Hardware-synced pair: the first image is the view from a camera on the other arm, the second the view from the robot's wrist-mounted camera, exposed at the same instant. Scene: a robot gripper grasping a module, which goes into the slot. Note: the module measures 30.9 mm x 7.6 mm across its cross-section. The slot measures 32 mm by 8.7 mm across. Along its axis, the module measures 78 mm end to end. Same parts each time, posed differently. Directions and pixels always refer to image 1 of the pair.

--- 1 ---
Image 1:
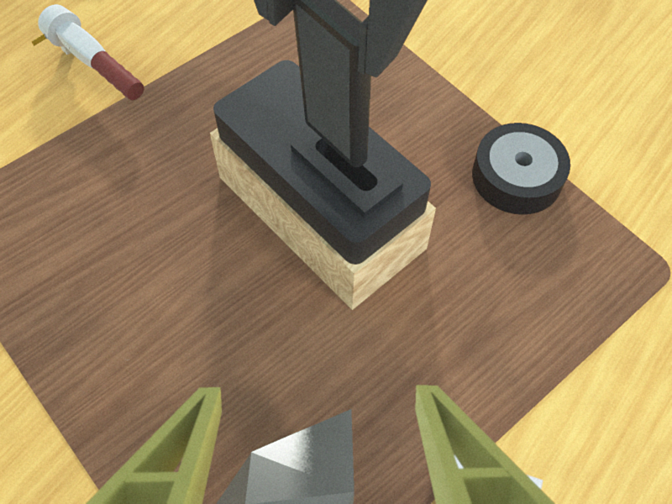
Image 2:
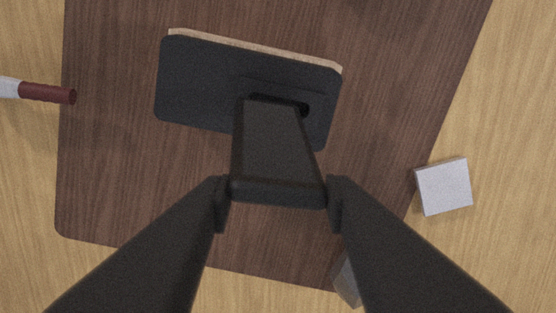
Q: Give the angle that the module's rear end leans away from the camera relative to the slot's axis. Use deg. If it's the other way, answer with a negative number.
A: -9.2
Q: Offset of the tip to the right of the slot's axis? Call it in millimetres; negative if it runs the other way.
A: -4
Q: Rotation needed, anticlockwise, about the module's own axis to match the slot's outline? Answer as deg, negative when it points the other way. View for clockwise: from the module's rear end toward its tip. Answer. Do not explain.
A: -1.6
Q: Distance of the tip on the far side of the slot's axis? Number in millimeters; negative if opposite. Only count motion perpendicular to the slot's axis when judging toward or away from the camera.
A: 4
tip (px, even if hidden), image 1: (336, 140)
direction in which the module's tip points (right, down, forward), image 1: [0.01, 0.35, 0.94]
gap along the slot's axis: 9 mm

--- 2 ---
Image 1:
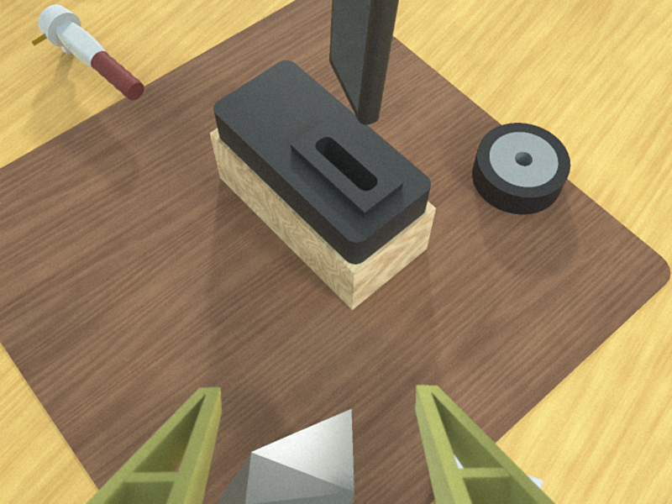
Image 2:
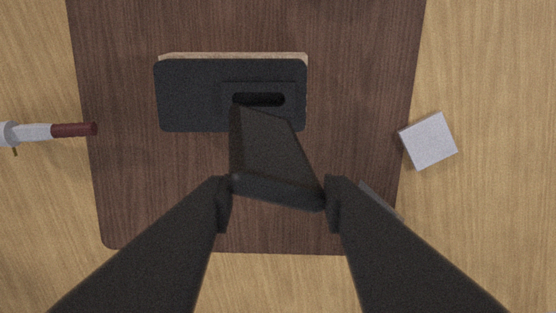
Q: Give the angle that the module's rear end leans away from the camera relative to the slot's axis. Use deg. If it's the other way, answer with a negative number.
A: -7.7
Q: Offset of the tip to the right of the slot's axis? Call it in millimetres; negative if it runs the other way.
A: 2
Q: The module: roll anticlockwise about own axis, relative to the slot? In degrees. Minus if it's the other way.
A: -19.2
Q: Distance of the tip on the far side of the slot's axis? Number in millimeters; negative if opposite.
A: -2
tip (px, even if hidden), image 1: (353, 89)
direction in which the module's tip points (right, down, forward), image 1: [-0.04, 0.37, 0.93]
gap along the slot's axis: 45 mm
